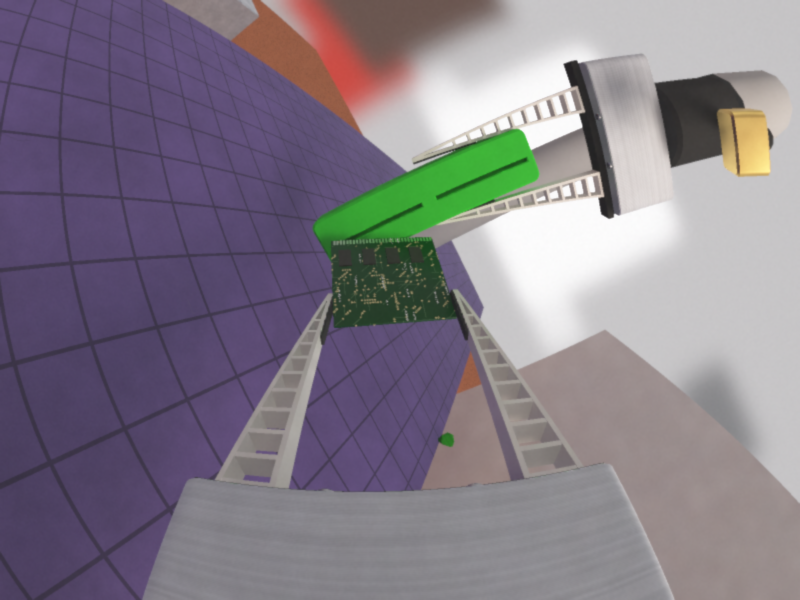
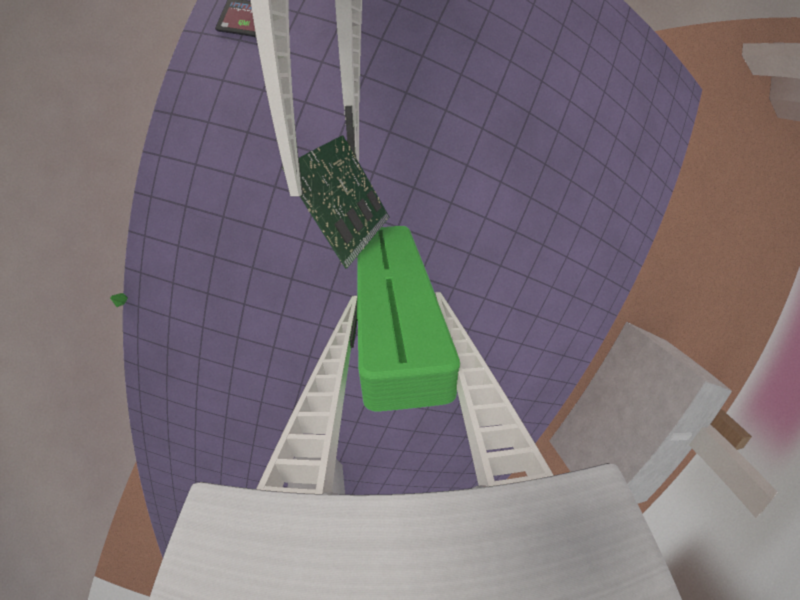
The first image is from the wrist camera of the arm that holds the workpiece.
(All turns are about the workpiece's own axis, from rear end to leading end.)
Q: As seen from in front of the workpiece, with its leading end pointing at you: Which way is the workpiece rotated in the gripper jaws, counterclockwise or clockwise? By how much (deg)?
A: Counterclockwise, 5°
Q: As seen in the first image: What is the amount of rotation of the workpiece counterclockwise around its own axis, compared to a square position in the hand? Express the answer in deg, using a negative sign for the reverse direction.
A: -5
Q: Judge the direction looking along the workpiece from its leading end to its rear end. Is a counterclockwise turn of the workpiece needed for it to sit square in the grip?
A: No
